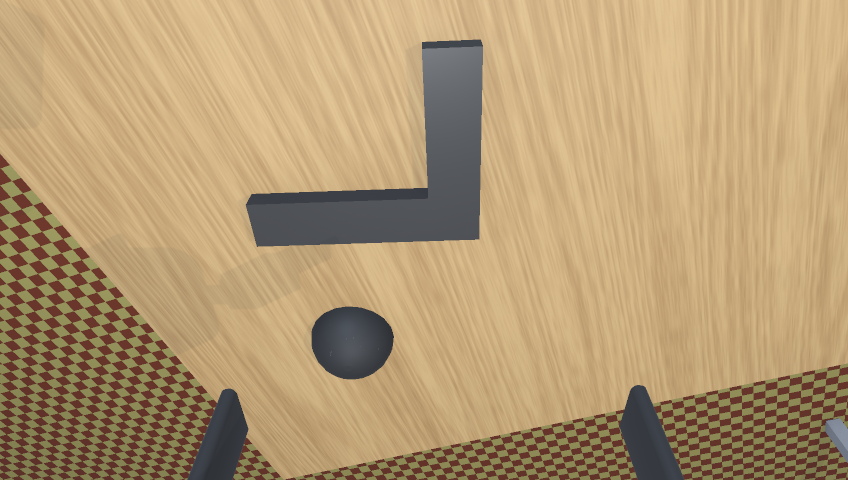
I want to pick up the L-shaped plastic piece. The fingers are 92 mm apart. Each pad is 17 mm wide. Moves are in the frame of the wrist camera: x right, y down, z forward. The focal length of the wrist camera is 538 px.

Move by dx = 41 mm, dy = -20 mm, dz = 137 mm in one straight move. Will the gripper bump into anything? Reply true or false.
false

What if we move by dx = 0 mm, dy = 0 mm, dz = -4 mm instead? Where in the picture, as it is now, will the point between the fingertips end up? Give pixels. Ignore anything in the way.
(433, 413)

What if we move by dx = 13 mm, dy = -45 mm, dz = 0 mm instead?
(487, 223)
